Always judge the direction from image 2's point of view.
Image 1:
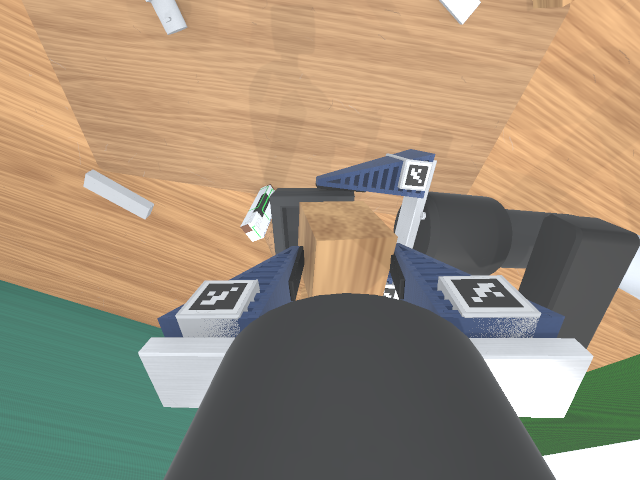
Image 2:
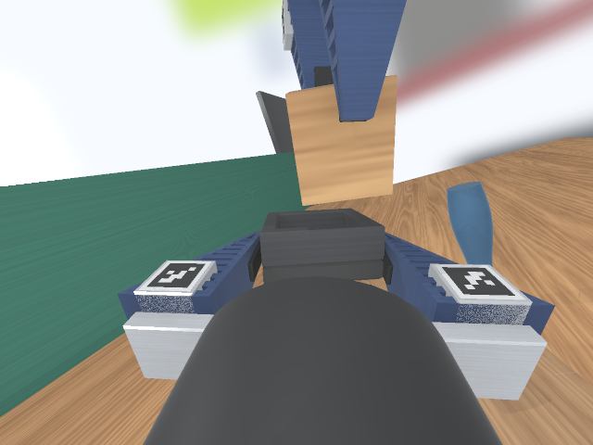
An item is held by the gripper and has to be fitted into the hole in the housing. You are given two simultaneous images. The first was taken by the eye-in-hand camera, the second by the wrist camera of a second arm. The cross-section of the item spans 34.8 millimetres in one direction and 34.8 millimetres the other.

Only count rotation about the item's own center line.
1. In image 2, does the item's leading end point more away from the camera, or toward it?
away
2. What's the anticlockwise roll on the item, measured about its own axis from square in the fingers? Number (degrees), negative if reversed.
-9.0
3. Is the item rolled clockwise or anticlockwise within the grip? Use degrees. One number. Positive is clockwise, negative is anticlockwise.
9.0
